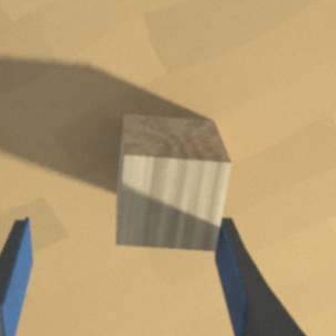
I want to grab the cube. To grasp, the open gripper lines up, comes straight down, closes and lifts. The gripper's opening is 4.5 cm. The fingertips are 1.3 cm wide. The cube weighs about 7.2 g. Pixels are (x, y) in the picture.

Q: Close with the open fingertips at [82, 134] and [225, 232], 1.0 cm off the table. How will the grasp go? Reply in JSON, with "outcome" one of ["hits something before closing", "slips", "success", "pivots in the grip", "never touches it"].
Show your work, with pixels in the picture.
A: Way in: clear.
The fingers overlap it by 1.3 cm from their tips.
Width at the pads: 3.0 cm
Once gripped, the pads press on it about 5° from head-on.
Weight: about 7.2 g
Center of mass: [167, 179], 0.4 cm horizontally from the middle of where it's gripped
The pads can hold that.
Answer: {"outcome": "success"}
